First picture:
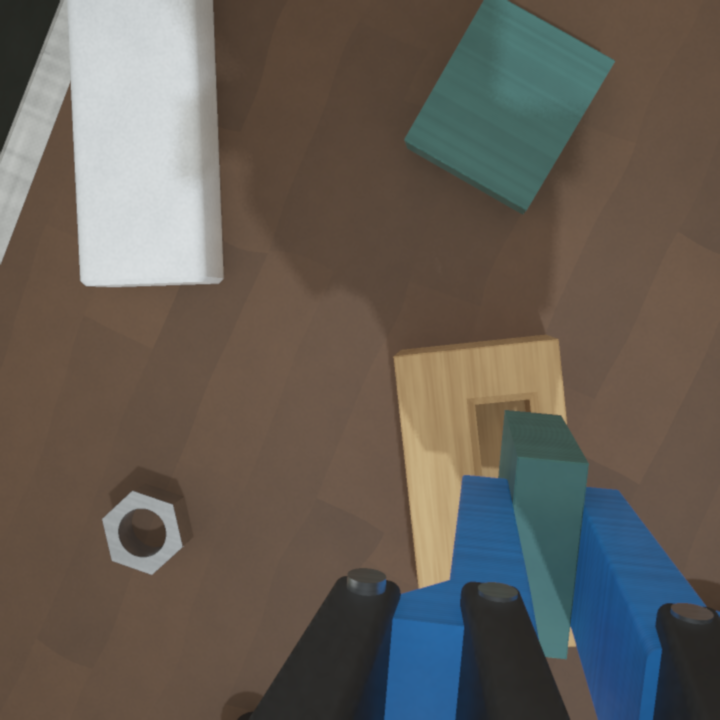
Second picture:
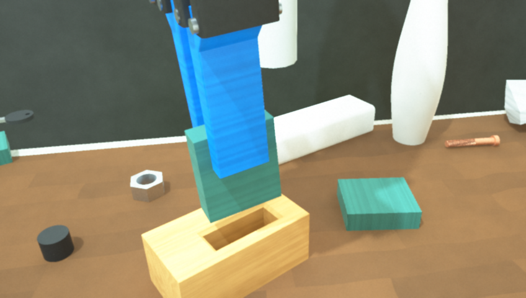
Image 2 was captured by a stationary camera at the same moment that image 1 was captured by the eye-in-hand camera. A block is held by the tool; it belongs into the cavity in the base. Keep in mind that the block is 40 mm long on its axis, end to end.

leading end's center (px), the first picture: [524, 491]
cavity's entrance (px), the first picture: [510, 479]
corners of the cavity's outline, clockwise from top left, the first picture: [475, 405], [530, 400], [545, 553], [491, 557]
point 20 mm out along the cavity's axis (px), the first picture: [516, 498]
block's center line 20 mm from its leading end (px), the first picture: [532, 521]
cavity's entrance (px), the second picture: [241, 224]
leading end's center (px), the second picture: [241, 202]
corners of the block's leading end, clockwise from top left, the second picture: [201, 209], [270, 183], [281, 196], [210, 224]
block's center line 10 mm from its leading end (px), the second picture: [239, 184]
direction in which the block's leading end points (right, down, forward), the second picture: [0.10, 0.85, 0.52]
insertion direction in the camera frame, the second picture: [0.03, 0.87, 0.48]
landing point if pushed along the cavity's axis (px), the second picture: [243, 227]
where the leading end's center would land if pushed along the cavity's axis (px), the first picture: [520, 478]
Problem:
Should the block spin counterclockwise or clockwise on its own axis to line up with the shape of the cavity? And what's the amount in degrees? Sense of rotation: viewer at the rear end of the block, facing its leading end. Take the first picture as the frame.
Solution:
counterclockwise, 11°
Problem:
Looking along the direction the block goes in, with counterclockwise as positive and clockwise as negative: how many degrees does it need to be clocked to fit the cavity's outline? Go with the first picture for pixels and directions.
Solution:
11°
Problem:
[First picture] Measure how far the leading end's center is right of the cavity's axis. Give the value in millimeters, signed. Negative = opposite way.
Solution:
2.1
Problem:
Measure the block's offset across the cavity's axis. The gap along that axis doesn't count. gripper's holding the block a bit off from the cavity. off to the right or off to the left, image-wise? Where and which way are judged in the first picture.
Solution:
to the right
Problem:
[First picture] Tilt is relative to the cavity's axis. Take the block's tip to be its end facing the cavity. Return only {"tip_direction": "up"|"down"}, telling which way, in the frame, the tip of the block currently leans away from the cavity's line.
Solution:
{"tip_direction": "up"}
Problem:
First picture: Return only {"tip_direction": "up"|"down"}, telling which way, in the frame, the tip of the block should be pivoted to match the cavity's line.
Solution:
{"tip_direction": "down"}
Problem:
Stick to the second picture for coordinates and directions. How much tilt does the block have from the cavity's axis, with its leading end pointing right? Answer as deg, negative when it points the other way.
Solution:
4
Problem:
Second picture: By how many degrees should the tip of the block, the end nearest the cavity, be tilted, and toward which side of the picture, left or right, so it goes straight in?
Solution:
4° to the left
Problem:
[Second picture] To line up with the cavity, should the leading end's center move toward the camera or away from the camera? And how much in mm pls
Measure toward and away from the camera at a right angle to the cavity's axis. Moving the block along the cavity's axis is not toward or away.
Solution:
away, 1.9 mm
